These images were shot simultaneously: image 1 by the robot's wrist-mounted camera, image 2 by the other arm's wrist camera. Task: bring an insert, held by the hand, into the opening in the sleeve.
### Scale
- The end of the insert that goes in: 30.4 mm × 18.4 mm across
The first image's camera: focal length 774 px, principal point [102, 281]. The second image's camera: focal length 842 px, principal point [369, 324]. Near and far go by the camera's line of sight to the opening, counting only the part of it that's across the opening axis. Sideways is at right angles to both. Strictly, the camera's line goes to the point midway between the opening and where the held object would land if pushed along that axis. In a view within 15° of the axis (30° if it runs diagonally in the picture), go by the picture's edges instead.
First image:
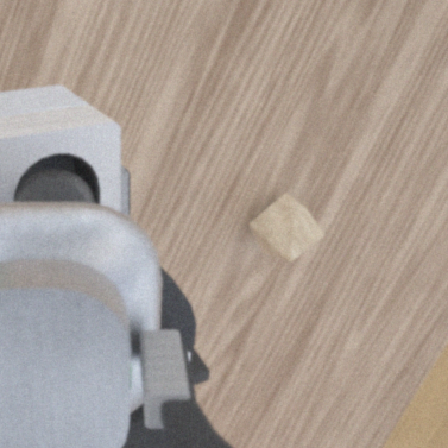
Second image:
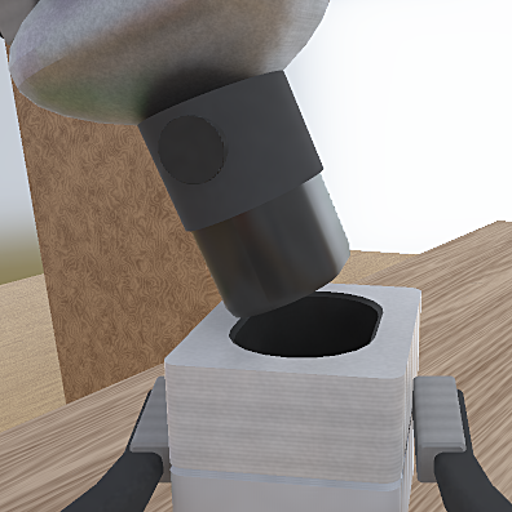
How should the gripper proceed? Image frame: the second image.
Tilt the insert's rear end 23° to the right and 4° nearer to the camera, pivoting on its leading end. Shift the insert 2.4 mm to the right and 1.7 mm nearer to the camera. Then guide it straight in.
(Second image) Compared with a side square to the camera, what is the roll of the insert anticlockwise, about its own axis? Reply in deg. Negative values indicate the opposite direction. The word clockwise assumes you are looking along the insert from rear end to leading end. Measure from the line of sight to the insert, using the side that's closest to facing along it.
-17
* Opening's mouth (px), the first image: [58, 220]
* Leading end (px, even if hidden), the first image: [56, 227]
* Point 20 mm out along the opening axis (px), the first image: [90, 255]
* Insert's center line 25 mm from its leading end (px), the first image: [50, 279]
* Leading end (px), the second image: [294, 282]
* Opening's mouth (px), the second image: [309, 320]
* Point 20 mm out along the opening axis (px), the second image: [310, 195]
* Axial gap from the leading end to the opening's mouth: 5.8 mm
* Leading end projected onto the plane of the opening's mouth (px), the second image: [294, 317]
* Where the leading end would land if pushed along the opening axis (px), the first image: [47, 217]
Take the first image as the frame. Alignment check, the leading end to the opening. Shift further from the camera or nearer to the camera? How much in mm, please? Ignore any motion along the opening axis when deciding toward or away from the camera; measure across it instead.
Further, 2.6 mm
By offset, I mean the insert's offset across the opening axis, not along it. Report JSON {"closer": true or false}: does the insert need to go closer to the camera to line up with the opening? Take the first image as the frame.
{"closer": false}
